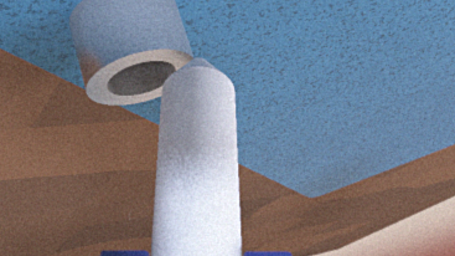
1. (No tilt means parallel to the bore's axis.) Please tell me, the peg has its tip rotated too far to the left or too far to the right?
Too far to the right.

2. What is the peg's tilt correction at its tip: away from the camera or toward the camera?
The tip needs 23° toward the camera.

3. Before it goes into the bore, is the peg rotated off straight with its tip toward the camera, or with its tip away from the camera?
It's rotated with its tip away from the camera.

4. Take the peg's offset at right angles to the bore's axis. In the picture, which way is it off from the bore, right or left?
right

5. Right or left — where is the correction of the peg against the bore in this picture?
Left

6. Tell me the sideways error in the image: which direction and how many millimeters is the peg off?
Right, 14.8 mm

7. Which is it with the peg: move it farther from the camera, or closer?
Move it farther from the camera, 1.1 mm.

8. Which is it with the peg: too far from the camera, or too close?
Too close to the camera, 1.1 mm.
